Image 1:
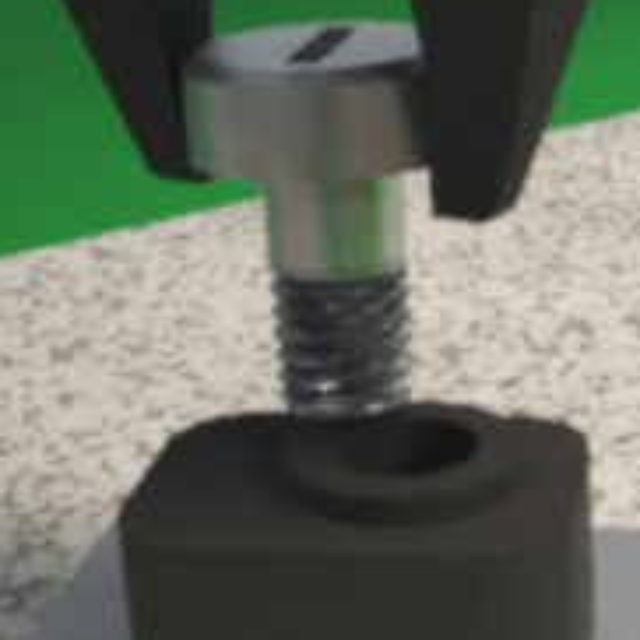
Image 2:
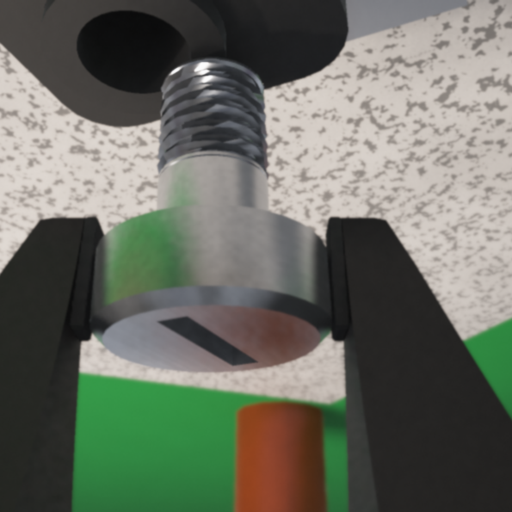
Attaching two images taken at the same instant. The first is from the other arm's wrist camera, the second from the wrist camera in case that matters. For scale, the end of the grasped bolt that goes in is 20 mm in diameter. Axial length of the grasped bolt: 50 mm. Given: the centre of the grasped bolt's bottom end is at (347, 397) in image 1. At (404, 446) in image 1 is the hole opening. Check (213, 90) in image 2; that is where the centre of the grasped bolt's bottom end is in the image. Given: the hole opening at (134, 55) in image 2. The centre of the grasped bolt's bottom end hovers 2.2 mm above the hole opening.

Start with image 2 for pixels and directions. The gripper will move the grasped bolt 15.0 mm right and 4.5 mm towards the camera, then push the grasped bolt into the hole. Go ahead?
Not yet. That move goes the wrong way. Tilt the grasped bolt's tail end 2 degrees towards the camera, pivoting on its tip. Shift the grasped bolt 15.0 mm left and 4.5 mm towards the camera. Then guide it straight in.
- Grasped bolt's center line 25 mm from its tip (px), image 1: (335, 226)
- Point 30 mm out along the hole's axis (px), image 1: (390, 236)
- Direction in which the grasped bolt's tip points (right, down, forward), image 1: [0.05, 0.93, 0.36]
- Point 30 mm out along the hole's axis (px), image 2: (118, 193)
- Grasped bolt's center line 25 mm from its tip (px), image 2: (213, 204)
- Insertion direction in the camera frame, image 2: [0.00, -0.88, 0.47]
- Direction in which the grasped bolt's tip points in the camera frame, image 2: [-0.02, -0.90, 0.43]
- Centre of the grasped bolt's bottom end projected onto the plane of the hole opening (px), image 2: (213, 81)
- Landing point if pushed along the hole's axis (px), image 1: (348, 412)
